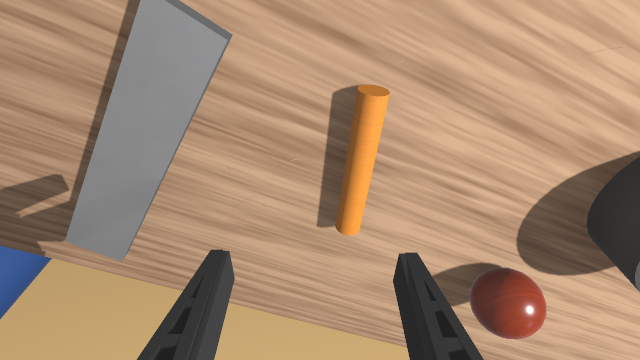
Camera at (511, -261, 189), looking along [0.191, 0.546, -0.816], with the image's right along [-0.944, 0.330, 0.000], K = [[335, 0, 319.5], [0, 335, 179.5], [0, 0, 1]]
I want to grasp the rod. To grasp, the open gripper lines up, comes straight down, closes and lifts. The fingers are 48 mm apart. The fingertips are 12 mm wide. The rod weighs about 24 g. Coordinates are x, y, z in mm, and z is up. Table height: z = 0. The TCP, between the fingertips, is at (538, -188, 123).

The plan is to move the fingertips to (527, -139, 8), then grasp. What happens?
It's held firmly, and lifts cleanly.

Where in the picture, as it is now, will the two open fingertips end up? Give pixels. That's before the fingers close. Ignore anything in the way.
(322, 168) and (396, 170)

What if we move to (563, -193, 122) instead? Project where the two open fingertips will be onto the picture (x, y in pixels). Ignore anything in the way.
(154, 270) and (313, 272)

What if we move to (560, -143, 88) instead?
(252, 276) and (355, 278)
